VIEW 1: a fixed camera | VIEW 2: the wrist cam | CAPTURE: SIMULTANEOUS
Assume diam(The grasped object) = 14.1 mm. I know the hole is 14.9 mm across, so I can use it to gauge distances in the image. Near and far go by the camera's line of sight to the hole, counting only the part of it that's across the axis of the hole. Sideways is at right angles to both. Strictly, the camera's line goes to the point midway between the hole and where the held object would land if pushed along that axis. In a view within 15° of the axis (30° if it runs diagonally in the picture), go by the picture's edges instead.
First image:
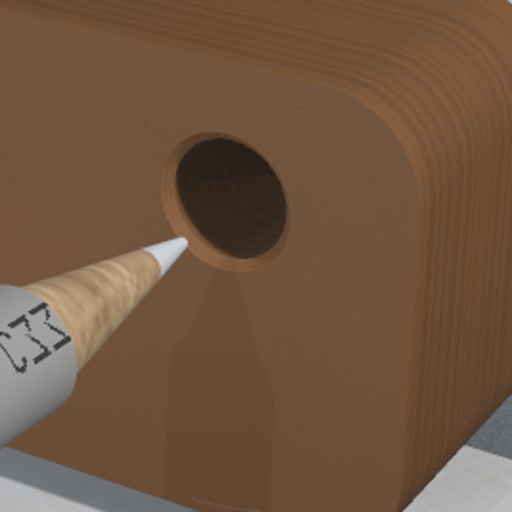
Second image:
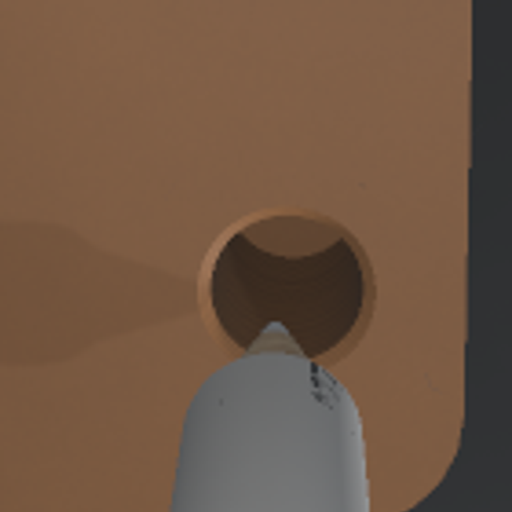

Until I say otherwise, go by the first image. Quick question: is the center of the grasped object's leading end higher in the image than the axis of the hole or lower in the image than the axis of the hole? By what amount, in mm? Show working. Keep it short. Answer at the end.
Leading end at (182, 242), hole at (224, 202)
Gap along the axis ≈ 9.9 mm
Pushed straight in, it lands at (227, 210)
Its miss has a component of 7.6 px down in the image
Scale that way ≈ 8.7 px/mm
Offset = 7.6 / 8.7 = 0.9 mm
Answer: Lower, 0.9 mm
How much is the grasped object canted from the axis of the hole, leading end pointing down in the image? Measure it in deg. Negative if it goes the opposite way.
2
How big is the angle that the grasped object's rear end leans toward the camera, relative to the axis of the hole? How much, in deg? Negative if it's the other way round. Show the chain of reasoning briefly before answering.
If it were straight, the grasped object would be seen about 40° from end-on
It's seen about 40° from end-on
Its rear end leans 40 - 40 = 0°
Answer: 0
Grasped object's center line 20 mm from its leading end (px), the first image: (78, 311)
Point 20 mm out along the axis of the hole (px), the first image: (131, 270)
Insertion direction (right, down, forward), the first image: [0.45, -0.31, 0.84]
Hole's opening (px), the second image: (286, 292)
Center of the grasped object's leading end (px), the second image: (275, 328)
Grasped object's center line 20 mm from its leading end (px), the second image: (273, 397)
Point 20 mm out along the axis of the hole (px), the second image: (282, 360)
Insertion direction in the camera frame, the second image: [0.02, -0.24, 0.97]
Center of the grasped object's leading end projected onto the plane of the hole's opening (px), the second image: (277, 296)
